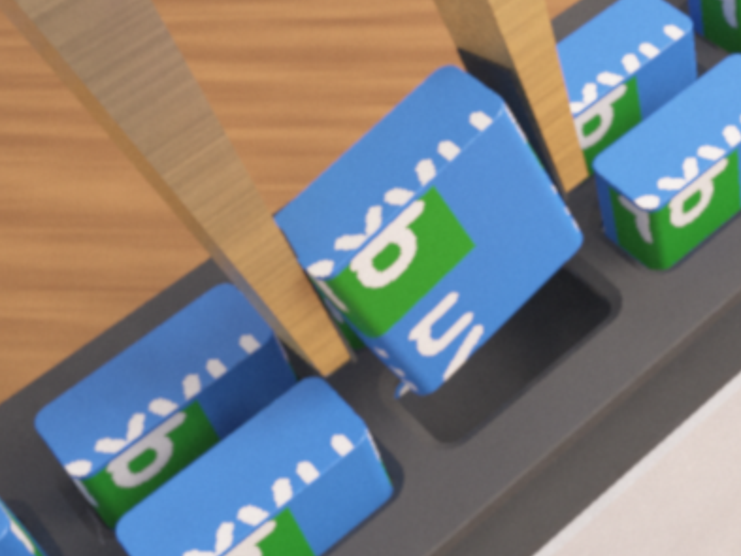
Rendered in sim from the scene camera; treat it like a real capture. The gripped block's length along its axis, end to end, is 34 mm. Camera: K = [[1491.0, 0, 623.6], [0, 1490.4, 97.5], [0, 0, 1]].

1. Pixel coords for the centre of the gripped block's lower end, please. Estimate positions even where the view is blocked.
(478, 293)
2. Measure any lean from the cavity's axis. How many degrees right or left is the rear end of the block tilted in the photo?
12° left.
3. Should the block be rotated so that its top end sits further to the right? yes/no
yes
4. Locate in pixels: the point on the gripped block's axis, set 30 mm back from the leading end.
(398, 183)
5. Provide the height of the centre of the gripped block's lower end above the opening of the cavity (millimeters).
11.6 mm
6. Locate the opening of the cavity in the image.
(501, 342)
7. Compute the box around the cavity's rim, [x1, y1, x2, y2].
[382, 248, 618, 445]
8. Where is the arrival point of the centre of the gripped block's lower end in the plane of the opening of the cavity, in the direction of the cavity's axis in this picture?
(491, 335)
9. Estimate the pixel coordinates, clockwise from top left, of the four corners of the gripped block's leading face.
(368, 347), (529, 192), (589, 238), (423, 402)
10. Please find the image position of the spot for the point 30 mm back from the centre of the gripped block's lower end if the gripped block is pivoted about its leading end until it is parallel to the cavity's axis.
(441, 166)
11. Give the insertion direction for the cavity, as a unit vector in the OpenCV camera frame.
[0.10, 0.68, 0.73]
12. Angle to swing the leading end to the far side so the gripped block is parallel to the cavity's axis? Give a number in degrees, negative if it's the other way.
0
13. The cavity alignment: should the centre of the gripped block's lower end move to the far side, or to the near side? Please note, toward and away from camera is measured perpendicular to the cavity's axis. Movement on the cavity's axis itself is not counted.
Near side
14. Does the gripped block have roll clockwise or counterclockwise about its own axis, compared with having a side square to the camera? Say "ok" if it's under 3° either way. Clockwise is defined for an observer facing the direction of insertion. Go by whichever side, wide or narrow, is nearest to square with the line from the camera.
Counterclockwise
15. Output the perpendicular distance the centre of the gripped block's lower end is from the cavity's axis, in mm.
2.2 mm
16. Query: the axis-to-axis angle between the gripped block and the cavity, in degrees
12°
